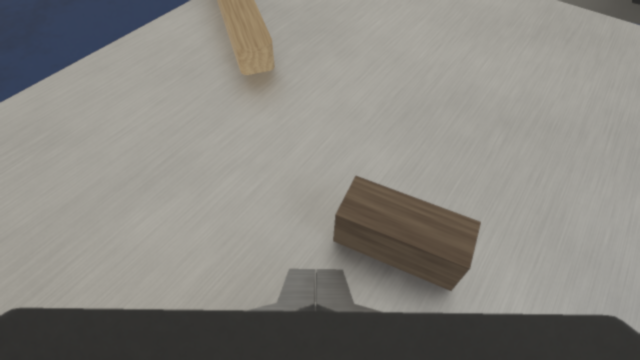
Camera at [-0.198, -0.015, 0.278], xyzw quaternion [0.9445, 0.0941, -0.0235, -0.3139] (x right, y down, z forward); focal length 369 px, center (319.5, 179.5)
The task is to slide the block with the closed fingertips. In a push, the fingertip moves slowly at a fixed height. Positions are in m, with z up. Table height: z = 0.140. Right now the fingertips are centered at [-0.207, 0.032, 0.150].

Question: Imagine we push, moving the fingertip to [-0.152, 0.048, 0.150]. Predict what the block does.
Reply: It slides, and turns counterclockwise by about 15° (seen from above).
